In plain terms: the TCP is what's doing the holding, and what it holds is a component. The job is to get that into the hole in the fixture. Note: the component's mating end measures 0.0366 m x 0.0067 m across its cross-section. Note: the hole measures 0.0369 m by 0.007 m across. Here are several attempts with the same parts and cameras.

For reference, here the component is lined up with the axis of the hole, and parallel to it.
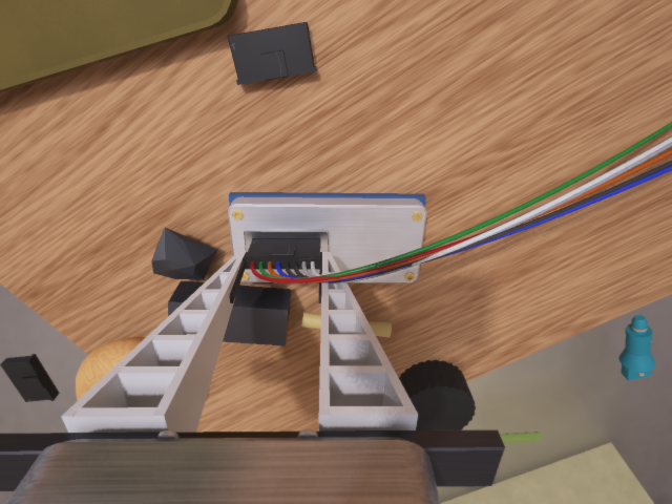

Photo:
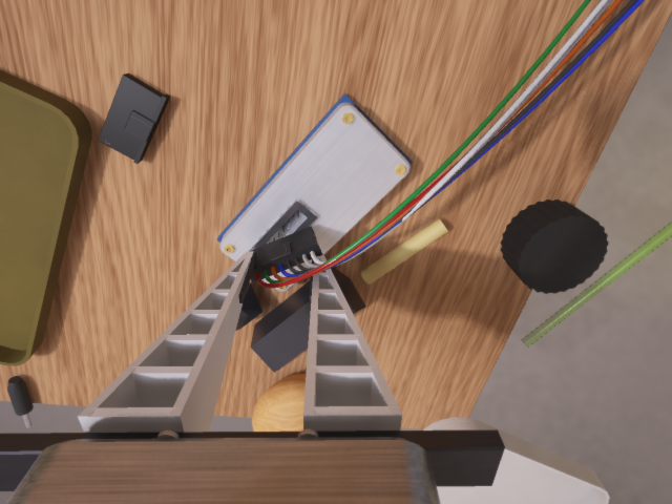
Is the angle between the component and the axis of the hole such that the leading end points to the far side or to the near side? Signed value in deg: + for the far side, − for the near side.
-1.0

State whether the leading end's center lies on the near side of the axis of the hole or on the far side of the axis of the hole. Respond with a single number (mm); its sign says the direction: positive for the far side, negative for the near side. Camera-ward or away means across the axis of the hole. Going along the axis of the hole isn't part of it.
1.7

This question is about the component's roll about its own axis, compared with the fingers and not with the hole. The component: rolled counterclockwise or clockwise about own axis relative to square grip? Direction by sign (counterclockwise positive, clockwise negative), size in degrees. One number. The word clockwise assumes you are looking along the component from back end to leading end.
20.7

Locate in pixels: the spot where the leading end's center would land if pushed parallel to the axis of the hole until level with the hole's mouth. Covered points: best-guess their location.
[282, 240]

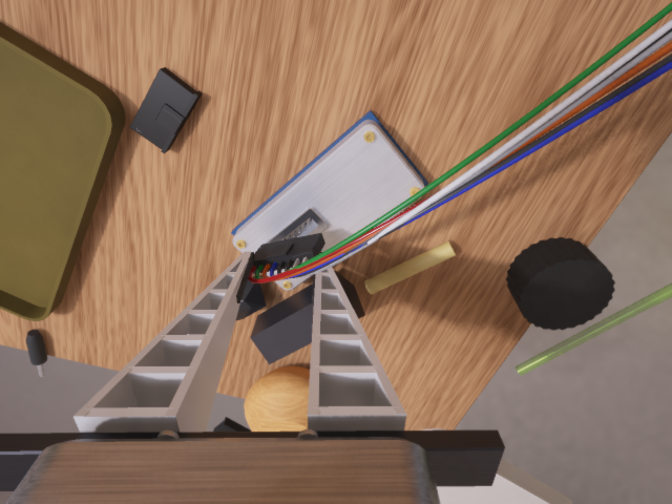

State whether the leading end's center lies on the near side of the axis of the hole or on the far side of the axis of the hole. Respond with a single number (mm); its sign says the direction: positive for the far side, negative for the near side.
-3.7

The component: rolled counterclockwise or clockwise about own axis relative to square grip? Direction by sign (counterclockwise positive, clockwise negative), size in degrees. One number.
19.1

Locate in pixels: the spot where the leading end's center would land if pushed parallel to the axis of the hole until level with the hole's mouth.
[295, 235]

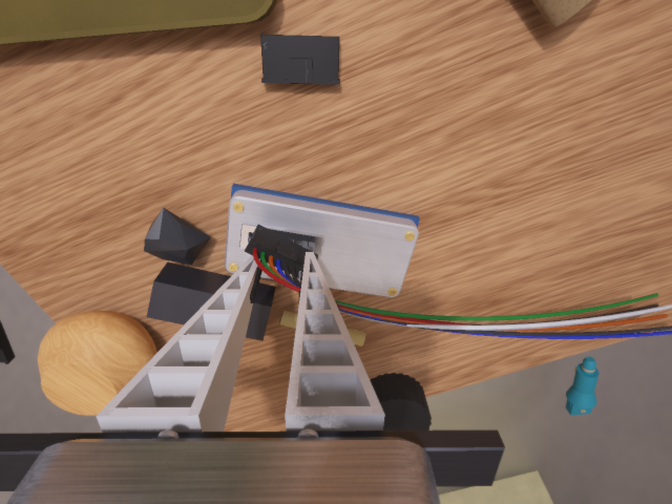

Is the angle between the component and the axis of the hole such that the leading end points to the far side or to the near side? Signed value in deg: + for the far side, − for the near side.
0.0

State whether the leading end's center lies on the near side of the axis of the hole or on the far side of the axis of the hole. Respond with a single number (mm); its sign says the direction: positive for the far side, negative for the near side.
-2.4

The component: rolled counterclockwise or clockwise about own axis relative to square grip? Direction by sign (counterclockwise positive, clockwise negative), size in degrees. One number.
-30.3

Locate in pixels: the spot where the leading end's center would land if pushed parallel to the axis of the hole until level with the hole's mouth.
[286, 240]

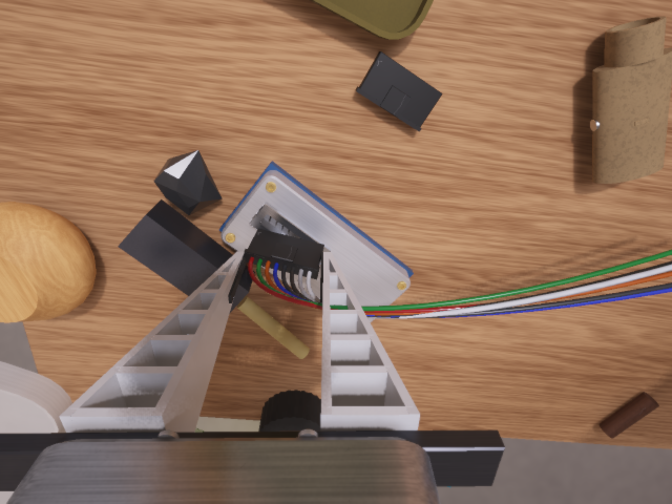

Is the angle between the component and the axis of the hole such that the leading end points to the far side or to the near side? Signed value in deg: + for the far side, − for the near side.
-12.2

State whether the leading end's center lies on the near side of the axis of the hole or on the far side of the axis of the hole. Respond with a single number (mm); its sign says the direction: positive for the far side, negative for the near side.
-0.1

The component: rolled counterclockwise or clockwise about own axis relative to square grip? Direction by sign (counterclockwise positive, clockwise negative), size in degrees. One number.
-9.9

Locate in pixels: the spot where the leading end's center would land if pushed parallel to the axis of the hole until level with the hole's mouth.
[291, 238]

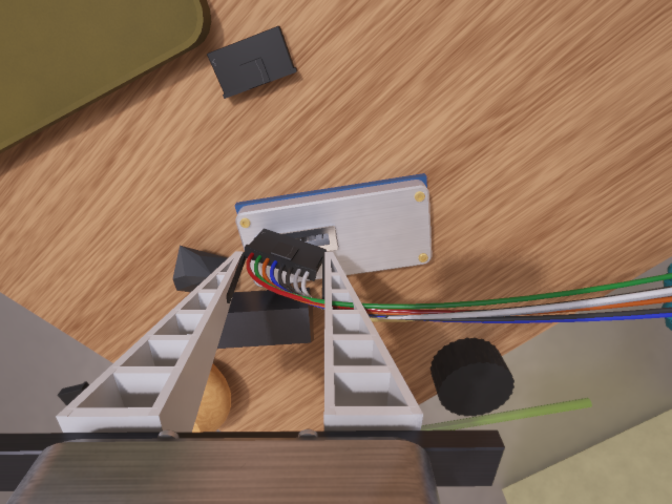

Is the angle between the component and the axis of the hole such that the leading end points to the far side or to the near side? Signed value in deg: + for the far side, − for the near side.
-6.5

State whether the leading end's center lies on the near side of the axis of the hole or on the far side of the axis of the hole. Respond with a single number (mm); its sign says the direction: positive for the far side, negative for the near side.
-2.8

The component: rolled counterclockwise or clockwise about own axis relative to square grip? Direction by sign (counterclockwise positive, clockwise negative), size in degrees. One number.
-11.1

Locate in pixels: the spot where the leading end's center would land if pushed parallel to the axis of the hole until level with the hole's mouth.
[294, 239]
